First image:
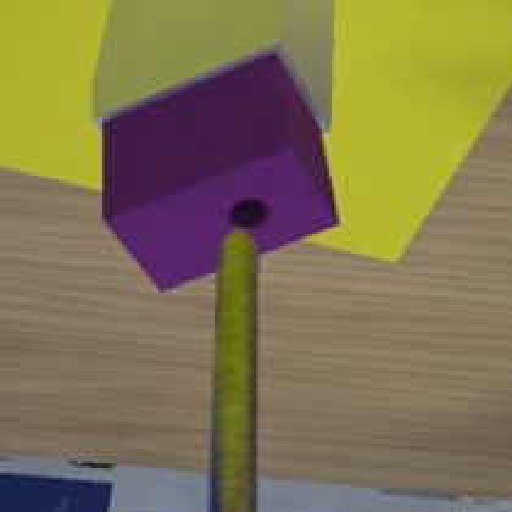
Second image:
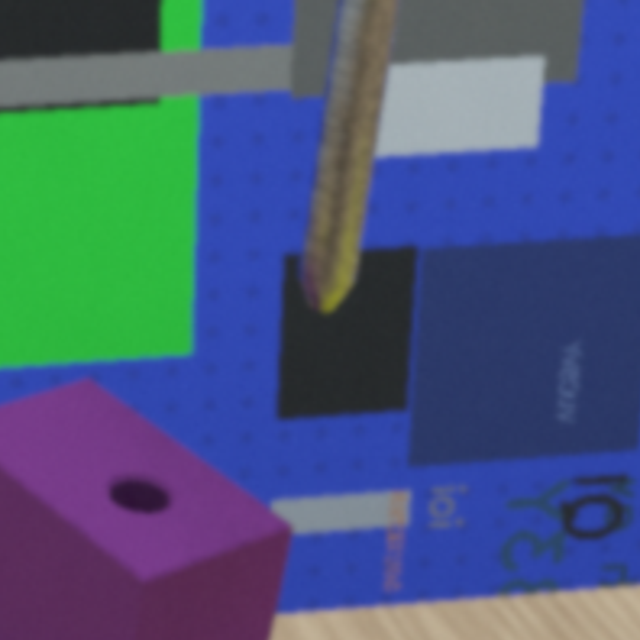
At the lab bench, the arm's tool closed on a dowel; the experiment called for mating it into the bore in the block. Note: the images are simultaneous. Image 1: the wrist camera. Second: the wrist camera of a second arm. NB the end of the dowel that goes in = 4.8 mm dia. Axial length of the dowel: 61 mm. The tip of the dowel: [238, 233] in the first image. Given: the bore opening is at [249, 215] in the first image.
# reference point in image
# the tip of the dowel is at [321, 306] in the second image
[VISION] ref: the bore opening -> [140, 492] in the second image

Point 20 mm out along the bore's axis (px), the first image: [264, 332]
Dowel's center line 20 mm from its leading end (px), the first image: [235, 374]
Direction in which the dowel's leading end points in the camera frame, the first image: [0.00, -0.65, 0.76]
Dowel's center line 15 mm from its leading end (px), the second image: [347, 142]
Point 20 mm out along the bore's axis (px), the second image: [173, 294]
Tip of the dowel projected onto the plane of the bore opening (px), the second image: [288, 469]
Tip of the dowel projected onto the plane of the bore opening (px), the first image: [227, 136]
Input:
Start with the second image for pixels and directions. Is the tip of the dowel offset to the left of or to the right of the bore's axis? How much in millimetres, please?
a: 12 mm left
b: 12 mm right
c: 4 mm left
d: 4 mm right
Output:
b
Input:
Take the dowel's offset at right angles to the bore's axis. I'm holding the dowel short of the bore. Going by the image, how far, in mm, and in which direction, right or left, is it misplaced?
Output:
12 mm, right
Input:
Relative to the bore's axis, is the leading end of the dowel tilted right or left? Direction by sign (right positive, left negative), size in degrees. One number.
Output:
2
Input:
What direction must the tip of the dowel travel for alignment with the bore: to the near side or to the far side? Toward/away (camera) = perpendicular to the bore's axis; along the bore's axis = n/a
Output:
Near side
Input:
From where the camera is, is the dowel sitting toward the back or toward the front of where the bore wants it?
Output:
back
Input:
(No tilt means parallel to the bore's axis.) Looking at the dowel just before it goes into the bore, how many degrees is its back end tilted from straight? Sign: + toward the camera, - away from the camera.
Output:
-5°
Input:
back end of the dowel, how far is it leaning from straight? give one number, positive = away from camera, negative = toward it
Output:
+5°
